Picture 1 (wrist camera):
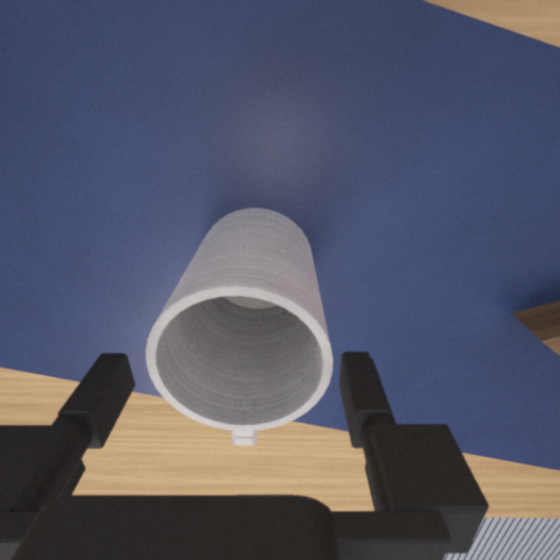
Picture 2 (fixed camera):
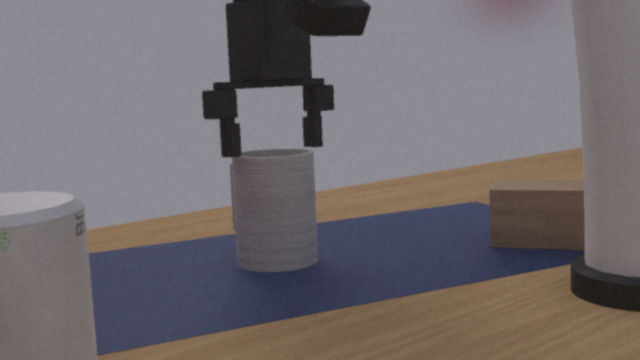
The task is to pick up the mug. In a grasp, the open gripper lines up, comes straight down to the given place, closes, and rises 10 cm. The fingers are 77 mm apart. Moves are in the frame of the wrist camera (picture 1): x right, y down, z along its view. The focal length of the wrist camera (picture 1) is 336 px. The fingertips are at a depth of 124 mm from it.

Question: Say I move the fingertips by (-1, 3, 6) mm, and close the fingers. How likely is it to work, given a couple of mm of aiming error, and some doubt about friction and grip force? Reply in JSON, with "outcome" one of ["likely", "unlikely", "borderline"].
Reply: {"outcome": "likely"}
